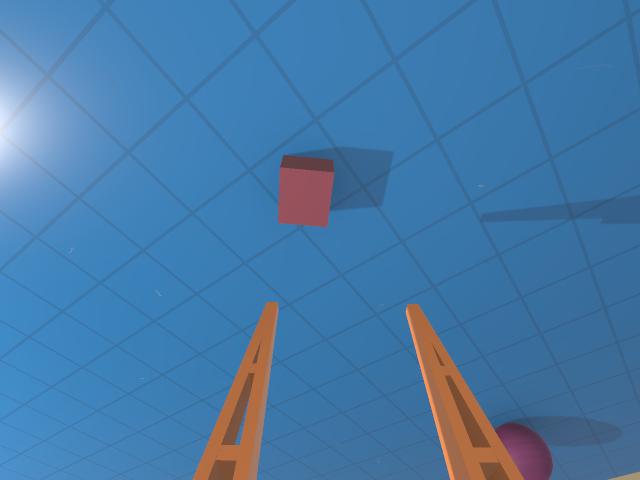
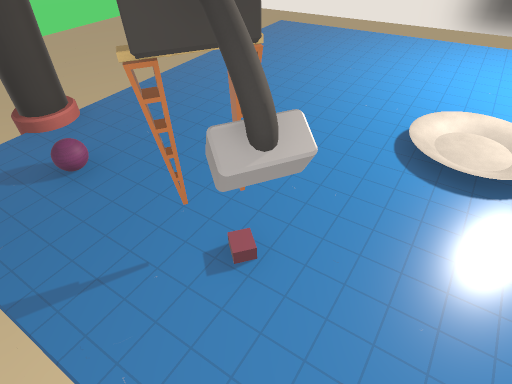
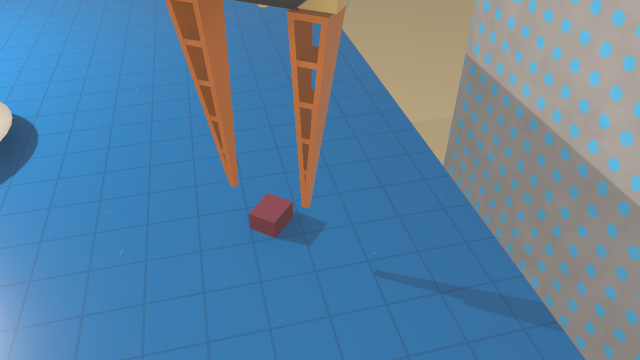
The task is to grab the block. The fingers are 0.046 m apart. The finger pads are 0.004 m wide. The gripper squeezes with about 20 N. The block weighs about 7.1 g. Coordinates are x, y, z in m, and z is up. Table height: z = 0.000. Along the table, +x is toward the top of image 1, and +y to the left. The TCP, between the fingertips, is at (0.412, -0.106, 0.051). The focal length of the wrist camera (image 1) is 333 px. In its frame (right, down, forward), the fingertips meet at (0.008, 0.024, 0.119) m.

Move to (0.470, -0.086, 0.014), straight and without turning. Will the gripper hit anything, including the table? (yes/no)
no

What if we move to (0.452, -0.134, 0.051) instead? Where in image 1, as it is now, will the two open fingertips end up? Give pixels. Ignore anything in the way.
(363, 205) and (519, 208)

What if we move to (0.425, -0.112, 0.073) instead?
(287, 328) and (450, 330)

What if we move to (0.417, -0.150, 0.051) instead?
(401, 296) and (531, 298)

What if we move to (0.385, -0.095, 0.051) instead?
(254, 355) and (369, 357)

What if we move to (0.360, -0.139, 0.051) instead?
(360, 392) and (464, 393)

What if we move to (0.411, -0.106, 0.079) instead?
(268, 377) and (426, 379)

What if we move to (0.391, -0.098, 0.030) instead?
(267, 308) and (370, 309)
